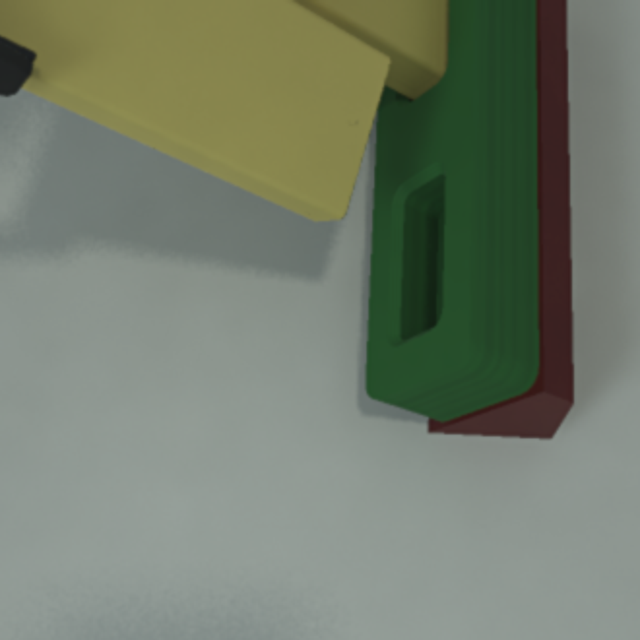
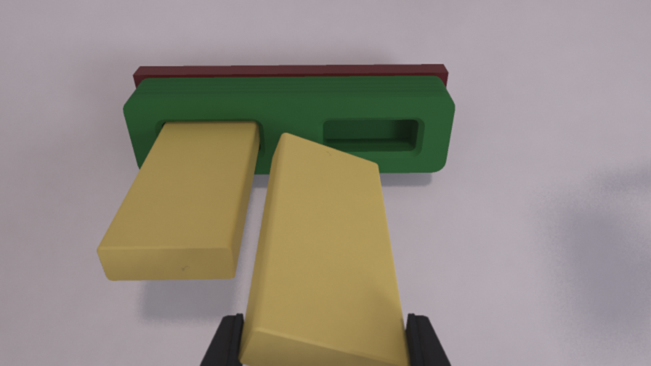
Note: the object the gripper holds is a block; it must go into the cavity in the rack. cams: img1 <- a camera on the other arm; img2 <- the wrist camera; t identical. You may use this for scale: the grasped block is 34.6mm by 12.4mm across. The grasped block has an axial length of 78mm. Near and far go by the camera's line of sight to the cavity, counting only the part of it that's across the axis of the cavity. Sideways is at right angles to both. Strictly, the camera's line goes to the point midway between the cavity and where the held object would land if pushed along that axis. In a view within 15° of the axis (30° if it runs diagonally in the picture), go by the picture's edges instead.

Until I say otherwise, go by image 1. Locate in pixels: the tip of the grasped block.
[352, 141]
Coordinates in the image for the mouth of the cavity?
[416, 253]
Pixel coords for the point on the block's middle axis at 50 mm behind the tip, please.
[136, 29]
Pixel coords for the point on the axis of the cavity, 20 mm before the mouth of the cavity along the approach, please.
[342, 221]
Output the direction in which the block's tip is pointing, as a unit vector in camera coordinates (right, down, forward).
[0.80, 0.24, 0.55]
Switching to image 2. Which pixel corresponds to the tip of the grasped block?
[325, 162]
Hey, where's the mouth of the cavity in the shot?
[370, 138]
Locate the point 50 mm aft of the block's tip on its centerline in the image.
[325, 268]
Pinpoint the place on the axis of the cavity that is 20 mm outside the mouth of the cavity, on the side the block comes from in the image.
[376, 167]
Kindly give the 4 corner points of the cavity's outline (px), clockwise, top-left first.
[323, 122], [420, 121], [416, 153], [323, 154]
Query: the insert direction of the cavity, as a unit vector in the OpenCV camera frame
[-0.02, -0.57, 0.82]
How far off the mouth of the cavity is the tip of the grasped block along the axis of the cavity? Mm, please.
20.2 mm
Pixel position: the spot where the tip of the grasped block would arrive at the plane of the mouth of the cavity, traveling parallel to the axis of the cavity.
[324, 133]
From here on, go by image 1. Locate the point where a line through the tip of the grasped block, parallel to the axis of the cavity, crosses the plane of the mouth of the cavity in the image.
[425, 177]
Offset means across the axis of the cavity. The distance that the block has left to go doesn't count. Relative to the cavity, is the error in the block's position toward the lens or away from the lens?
Away from the lens
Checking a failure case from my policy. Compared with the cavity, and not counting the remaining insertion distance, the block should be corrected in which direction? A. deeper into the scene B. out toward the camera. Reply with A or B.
B
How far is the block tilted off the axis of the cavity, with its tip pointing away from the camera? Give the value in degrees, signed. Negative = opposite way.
-1
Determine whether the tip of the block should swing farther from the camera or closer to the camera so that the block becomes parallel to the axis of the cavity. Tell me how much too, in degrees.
Farther, 1°
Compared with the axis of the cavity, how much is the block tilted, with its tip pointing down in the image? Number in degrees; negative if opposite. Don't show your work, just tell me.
+1
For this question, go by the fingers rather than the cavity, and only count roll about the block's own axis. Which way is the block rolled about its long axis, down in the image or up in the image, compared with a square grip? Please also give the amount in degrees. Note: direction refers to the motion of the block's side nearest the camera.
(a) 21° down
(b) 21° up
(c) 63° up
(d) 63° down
a
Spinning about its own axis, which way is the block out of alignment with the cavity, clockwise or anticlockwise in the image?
It's out clockwise.
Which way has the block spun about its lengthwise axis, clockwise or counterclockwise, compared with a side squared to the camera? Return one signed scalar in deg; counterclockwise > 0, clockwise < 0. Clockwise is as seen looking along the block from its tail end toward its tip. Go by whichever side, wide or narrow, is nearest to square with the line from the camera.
+19
